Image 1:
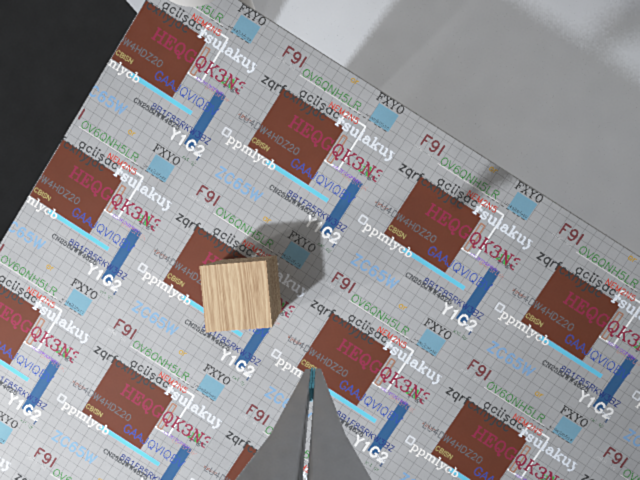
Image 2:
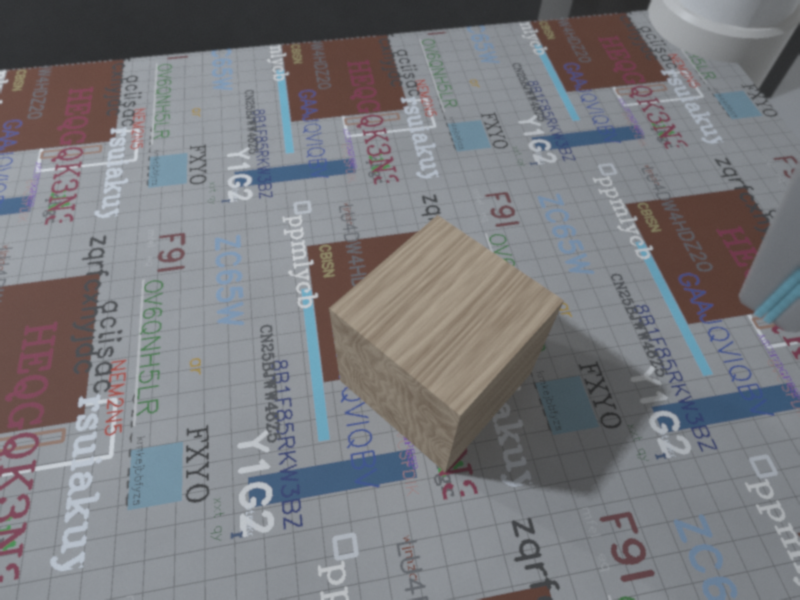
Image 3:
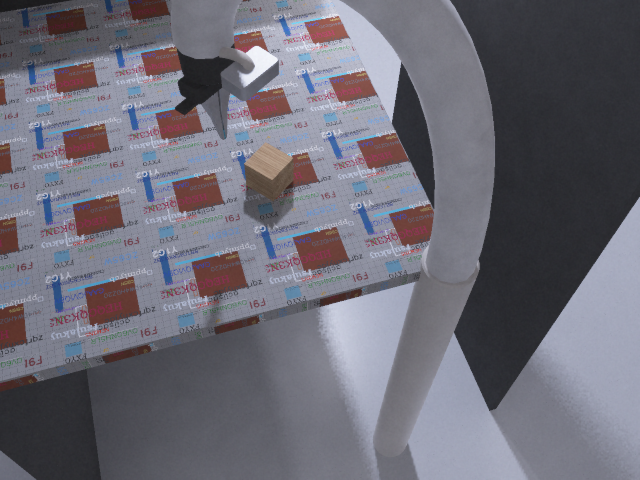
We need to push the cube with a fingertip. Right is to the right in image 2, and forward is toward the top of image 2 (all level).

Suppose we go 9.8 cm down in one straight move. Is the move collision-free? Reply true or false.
true
